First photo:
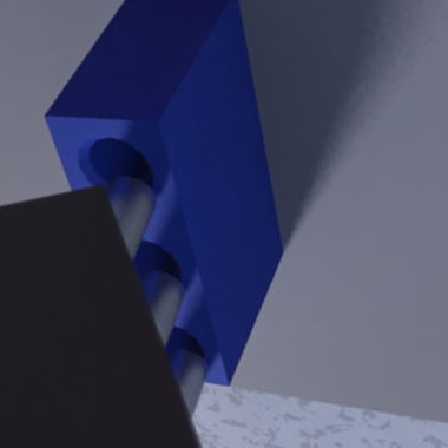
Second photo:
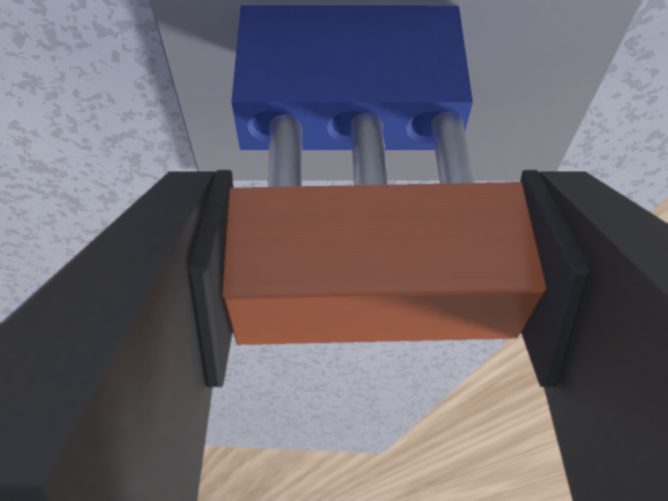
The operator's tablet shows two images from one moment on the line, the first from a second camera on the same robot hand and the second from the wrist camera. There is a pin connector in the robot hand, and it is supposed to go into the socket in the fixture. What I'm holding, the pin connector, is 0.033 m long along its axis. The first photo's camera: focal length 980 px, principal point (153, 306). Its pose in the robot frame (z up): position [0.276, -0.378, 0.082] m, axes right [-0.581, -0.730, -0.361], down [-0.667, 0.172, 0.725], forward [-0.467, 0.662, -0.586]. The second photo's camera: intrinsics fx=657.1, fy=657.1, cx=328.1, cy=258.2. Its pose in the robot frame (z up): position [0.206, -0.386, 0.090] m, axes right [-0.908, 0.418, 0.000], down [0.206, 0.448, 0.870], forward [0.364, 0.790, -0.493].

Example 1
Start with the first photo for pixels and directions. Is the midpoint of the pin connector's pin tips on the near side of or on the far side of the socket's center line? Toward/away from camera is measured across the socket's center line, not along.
Far side

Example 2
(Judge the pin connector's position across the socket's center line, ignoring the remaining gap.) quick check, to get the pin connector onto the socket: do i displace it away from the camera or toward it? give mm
toward the camera, 1.2 mm

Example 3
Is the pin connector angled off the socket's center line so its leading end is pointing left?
Yes

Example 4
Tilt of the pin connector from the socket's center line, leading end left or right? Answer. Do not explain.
Left
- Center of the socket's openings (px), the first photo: (146, 265)
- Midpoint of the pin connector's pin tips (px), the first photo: (162, 287)
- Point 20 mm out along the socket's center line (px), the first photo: (59, 431)
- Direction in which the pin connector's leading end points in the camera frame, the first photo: [0.31, -0.75, 0.59]
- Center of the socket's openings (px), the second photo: (350, 127)
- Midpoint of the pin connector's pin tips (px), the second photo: (366, 124)
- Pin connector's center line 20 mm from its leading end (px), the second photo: (374, 235)
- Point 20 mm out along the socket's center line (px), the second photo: (353, 240)
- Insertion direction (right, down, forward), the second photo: [0.00, -0.87, 0.49]
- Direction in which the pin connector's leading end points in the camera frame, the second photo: [-0.02, -0.85, 0.53]
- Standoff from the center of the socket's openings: 0.6 mm
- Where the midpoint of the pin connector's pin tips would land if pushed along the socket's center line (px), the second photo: (366, 121)
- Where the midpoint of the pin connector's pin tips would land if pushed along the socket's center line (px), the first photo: (164, 283)
